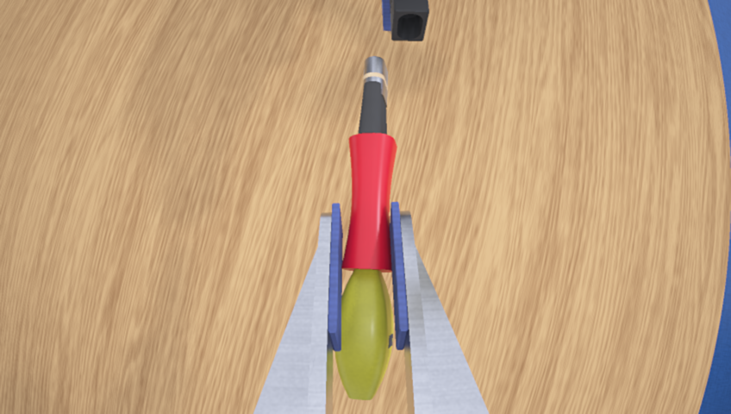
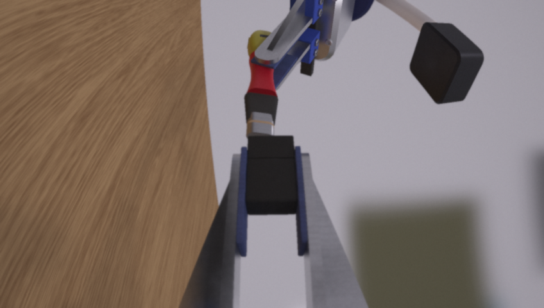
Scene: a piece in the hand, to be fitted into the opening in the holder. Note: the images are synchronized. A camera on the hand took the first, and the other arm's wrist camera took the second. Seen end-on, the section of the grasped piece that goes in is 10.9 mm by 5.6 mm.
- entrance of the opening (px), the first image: (409, 27)
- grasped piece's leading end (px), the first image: (376, 66)
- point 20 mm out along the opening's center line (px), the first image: (413, 87)
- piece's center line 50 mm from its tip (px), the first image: (368, 248)
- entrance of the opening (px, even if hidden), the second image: (270, 144)
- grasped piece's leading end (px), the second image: (260, 137)
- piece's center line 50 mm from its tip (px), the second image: (262, 66)
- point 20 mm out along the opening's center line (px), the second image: (270, 103)
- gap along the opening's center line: 11.0 mm
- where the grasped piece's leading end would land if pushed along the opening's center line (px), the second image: (259, 160)
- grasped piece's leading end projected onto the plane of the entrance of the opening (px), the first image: (375, 35)
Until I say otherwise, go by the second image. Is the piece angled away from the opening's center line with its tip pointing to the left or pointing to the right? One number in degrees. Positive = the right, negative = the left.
0
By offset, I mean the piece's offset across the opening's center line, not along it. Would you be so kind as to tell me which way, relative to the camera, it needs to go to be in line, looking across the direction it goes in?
Toward the camera
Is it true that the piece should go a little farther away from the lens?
No
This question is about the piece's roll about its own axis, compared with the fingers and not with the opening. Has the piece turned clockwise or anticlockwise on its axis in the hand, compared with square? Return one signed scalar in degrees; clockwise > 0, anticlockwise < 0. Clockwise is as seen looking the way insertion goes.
-11
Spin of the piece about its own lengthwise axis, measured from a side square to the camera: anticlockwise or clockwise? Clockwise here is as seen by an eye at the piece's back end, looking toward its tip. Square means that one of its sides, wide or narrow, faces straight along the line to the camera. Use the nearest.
anticlockwise
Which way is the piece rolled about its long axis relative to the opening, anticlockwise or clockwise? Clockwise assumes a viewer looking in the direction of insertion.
anticlockwise
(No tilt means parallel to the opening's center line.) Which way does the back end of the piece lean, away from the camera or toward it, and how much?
Away from the camera, 3 degrees.
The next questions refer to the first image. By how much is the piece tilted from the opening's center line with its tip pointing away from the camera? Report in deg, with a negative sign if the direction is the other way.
1
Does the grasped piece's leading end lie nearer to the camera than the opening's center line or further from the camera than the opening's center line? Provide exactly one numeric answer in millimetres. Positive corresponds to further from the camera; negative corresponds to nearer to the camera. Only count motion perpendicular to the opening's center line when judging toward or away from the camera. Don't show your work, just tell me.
3.3
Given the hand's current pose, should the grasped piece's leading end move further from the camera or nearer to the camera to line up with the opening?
nearer
